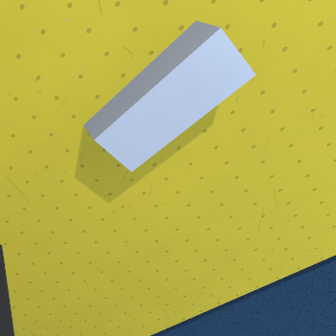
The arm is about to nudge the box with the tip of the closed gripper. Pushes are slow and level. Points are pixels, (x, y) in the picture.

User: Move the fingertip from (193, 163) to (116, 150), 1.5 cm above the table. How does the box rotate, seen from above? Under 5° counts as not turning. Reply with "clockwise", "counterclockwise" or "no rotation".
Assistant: clockwise
